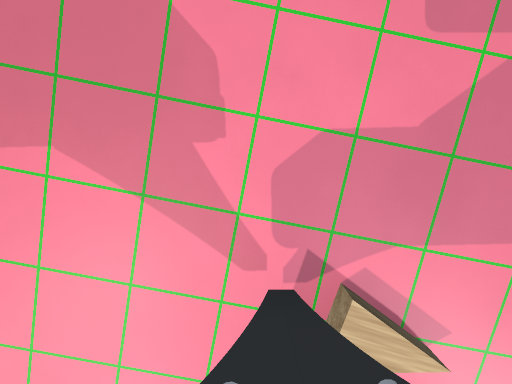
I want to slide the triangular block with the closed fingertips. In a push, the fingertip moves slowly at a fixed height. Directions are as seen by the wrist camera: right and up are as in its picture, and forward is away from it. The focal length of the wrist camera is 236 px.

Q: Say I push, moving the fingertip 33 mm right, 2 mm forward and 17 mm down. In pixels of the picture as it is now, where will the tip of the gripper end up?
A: (346, 328)

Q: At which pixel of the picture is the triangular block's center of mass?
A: (368, 337)

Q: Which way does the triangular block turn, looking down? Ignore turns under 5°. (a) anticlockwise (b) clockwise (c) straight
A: c

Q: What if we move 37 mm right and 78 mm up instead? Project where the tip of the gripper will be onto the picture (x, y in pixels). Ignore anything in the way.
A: (357, 136)

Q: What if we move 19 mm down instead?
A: (280, 335)

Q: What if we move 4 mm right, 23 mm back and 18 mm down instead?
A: (296, 369)

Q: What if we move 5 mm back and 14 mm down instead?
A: (282, 330)

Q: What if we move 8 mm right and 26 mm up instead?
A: (296, 243)
